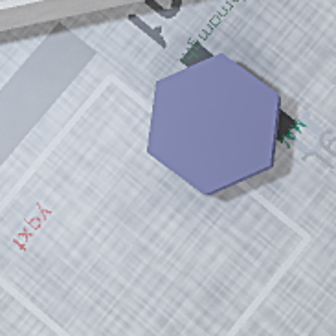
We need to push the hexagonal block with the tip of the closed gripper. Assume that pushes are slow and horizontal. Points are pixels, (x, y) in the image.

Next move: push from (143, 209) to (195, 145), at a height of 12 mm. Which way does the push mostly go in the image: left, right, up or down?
up

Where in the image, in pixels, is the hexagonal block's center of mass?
(215, 124)

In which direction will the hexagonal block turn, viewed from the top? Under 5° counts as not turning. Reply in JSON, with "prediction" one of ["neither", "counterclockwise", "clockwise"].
{"prediction": "neither"}
